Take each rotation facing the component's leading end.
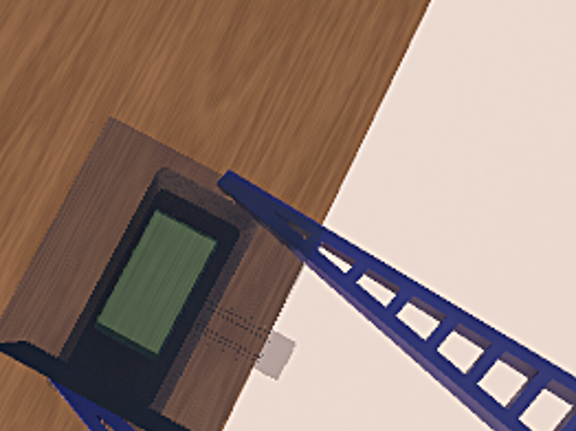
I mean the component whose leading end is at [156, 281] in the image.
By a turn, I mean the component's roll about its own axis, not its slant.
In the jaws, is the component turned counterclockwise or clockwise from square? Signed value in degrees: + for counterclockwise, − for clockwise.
13
